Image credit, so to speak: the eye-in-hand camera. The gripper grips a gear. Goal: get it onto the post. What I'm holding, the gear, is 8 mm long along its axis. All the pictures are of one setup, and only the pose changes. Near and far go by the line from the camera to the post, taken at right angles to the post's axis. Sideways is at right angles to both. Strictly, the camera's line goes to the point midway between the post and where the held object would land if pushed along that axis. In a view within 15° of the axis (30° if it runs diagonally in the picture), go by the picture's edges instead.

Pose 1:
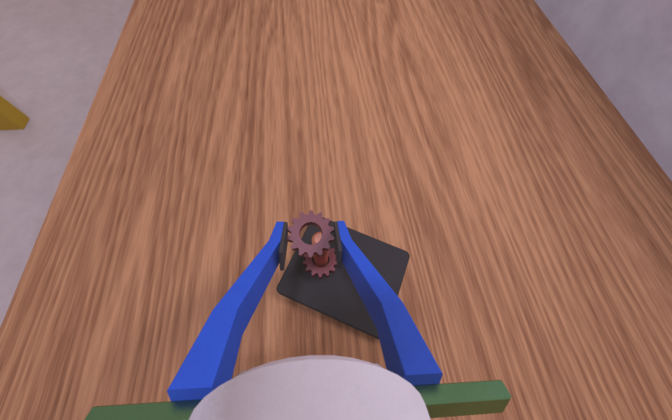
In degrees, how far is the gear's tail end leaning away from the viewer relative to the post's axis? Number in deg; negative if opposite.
-11
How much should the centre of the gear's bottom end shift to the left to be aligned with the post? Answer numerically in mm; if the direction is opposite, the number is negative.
-6.4
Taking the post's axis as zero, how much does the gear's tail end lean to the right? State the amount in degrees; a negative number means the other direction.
2
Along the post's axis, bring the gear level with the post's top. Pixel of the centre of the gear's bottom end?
(311, 238)

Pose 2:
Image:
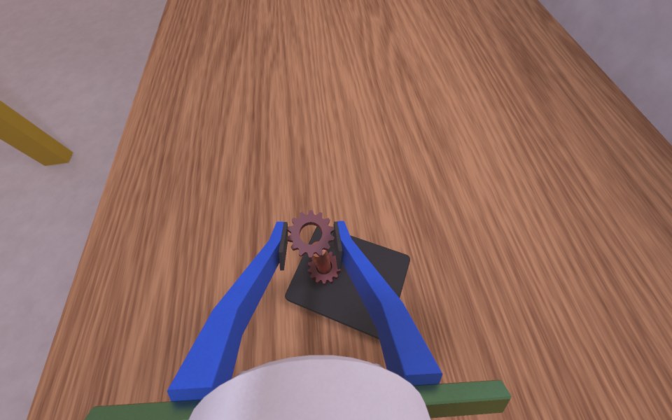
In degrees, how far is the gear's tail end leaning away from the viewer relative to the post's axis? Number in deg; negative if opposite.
-14
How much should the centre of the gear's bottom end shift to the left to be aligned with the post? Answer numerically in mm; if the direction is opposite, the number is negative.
-1.6
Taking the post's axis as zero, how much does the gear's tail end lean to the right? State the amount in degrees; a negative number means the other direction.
4
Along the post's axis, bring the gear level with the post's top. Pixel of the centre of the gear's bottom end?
(315, 247)

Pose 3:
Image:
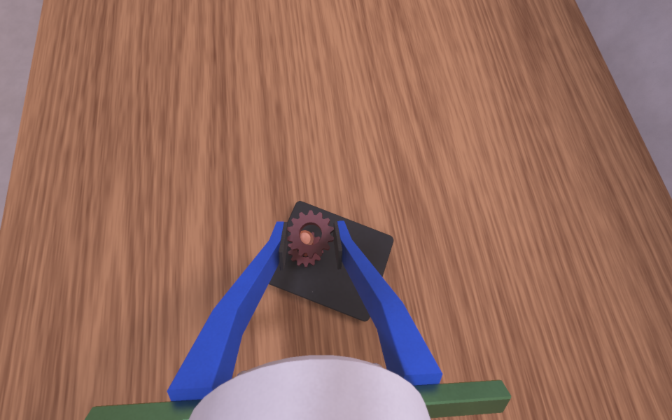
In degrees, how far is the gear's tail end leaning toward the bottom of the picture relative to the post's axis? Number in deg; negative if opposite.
3
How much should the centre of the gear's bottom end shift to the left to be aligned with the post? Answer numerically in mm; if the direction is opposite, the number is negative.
4.5
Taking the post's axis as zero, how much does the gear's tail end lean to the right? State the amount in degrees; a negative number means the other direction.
-3
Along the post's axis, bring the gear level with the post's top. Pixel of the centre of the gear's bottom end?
(311, 236)

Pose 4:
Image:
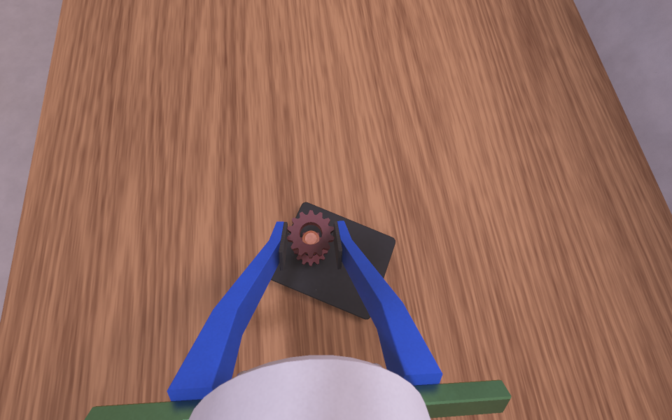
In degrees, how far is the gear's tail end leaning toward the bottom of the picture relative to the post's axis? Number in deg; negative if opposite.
0
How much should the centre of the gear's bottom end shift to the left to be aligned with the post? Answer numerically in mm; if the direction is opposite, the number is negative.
0.0
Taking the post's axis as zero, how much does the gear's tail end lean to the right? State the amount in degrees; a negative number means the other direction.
0
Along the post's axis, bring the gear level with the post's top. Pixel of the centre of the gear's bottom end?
(310, 238)
